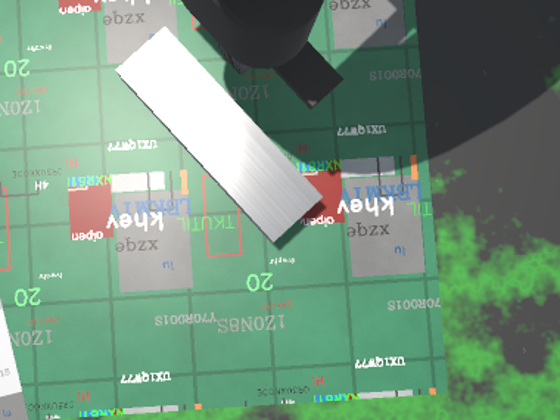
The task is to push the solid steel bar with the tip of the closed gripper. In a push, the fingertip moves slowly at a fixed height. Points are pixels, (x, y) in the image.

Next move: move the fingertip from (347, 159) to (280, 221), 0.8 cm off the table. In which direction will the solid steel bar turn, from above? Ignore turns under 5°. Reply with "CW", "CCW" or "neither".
CW
